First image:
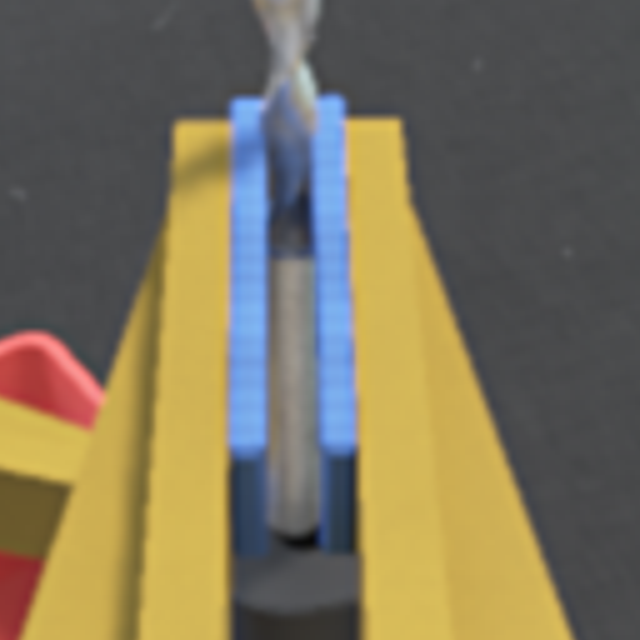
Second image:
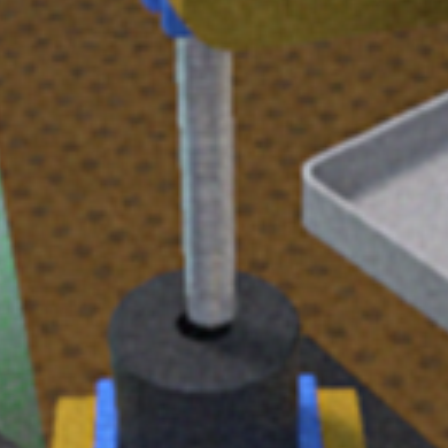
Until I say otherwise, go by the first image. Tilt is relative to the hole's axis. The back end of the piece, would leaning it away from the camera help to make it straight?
Yes
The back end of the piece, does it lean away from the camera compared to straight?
No
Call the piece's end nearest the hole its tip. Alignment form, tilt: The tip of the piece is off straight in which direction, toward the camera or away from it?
The tip is off straight by 2° away from the camera.
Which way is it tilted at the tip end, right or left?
left
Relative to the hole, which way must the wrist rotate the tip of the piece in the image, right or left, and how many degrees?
Right, 6 degrees
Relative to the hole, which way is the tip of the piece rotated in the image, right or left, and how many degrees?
Left, 6 degrees
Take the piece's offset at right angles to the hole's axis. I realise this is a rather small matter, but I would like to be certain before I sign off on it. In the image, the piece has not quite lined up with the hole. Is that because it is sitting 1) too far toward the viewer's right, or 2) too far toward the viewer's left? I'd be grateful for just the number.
2
